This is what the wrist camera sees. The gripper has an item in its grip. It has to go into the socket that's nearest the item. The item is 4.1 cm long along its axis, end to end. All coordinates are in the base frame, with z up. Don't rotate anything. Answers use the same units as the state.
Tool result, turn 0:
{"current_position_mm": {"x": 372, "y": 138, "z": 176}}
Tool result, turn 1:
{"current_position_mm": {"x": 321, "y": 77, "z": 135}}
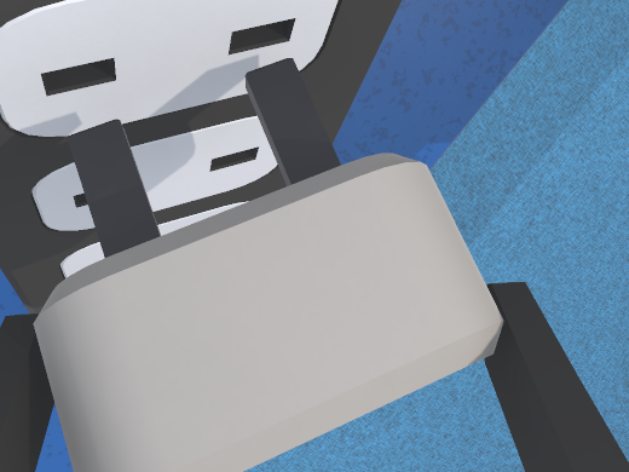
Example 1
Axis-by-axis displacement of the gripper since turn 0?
{"x": -51, "y": -61, "z": -41}
